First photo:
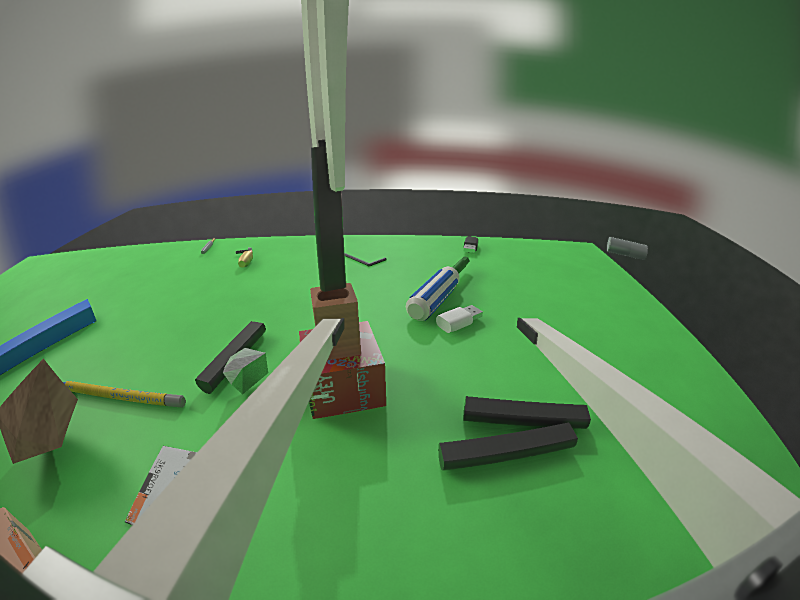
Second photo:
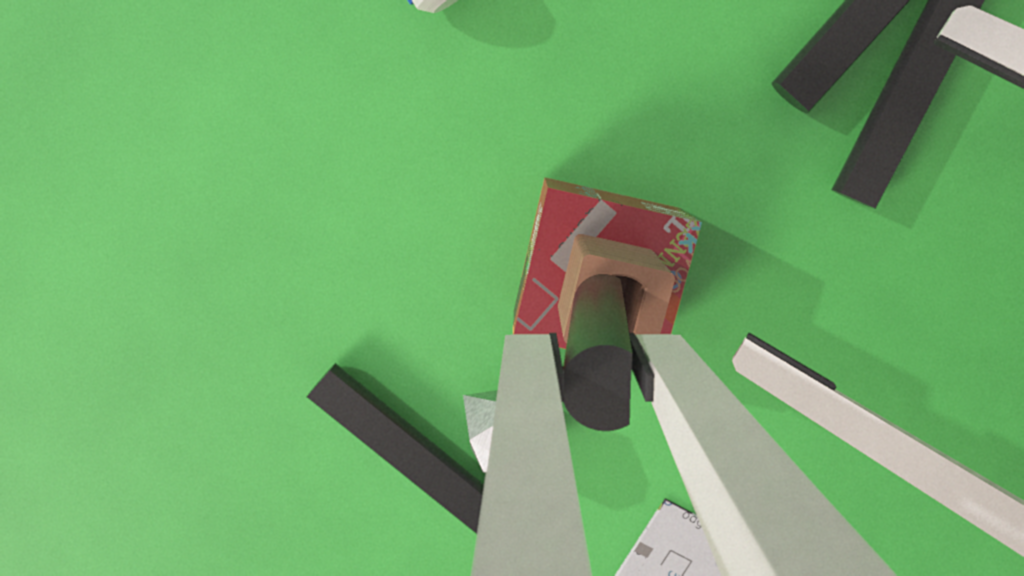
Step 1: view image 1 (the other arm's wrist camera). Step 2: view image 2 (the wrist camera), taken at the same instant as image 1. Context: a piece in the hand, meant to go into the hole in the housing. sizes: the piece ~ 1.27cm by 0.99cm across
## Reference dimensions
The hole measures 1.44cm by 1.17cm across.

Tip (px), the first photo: (333, 287)
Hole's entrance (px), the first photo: (332, 294)
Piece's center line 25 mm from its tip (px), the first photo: (329, 235)
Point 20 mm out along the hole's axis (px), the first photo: (329, 254)
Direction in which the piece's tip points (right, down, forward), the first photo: [0.01, 0.92, 0.39]
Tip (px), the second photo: (602, 303)
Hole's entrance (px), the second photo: (618, 308)
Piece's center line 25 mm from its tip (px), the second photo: (603, 328)
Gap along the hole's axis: 1.7 mm
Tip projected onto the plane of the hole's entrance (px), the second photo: (602, 301)
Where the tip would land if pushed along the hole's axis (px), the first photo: (333, 290)

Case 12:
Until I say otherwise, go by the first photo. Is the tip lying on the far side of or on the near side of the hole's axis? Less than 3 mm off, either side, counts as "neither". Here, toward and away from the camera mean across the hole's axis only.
Far side

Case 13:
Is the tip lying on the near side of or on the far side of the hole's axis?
Far side

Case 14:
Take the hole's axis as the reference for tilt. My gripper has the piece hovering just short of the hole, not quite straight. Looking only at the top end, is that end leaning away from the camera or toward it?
Away from the camera.

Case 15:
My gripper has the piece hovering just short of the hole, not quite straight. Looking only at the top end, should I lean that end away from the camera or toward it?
Toward the camera.

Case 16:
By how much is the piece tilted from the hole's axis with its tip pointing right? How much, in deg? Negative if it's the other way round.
-1

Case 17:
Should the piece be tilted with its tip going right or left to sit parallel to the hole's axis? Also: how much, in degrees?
1° right

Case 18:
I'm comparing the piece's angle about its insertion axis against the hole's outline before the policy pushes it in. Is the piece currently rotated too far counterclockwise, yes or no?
Yes.

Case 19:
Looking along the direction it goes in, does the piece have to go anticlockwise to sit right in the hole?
No
